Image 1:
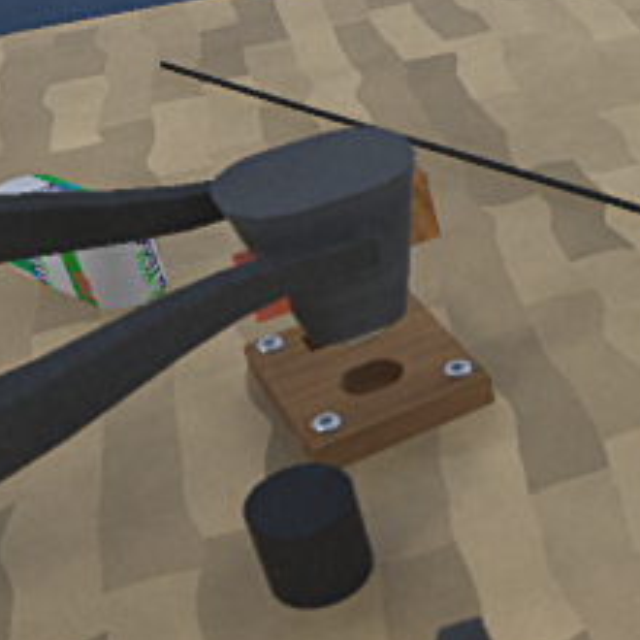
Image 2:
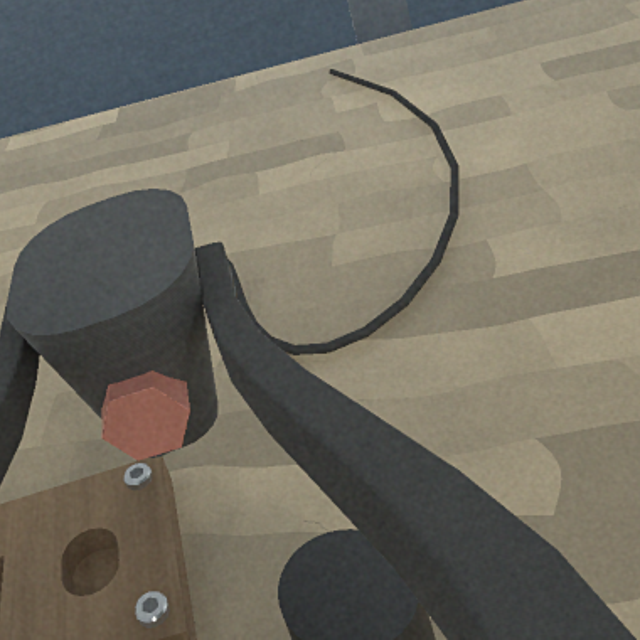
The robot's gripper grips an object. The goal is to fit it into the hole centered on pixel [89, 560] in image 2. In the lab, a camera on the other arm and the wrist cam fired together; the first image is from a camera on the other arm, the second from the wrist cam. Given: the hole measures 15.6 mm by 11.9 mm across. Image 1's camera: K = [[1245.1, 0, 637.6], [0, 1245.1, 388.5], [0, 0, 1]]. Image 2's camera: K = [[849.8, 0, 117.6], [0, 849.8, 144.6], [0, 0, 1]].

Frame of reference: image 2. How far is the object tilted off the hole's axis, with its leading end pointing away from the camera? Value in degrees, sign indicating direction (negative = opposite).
0
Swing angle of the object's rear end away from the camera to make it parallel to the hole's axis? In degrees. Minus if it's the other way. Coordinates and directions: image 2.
0
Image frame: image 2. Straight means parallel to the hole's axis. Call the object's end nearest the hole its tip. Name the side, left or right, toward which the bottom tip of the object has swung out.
right
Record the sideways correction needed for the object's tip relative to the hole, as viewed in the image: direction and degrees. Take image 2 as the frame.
Left, 2°
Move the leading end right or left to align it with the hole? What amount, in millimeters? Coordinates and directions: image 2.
left, 24.5 mm
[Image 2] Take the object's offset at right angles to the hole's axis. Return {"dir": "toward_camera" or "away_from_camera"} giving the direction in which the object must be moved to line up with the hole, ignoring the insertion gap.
{"dir": "away_from_camera"}
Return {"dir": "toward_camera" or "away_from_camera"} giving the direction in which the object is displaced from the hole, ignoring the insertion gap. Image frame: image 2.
{"dir": "toward_camera"}
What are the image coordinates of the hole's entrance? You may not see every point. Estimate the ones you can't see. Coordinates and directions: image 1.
[371, 376]
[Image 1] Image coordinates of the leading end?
[362, 340]
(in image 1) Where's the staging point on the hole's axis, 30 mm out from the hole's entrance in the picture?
[343, 267]
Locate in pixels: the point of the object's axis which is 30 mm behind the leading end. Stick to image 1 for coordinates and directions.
[324, 209]
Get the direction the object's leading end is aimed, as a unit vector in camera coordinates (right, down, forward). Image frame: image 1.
[0.11, 0.80, 0.59]
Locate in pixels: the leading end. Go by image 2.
[180, 432]
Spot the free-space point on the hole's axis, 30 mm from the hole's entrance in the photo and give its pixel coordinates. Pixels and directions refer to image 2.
[34, 445]
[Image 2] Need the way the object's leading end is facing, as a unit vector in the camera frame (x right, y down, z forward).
[0.36, 0.86, 0.37]
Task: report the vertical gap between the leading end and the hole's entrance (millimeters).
28.5 mm
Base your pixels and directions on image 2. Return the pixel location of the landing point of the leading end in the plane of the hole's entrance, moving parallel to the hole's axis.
[226, 548]
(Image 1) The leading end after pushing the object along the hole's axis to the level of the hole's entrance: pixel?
[389, 447]
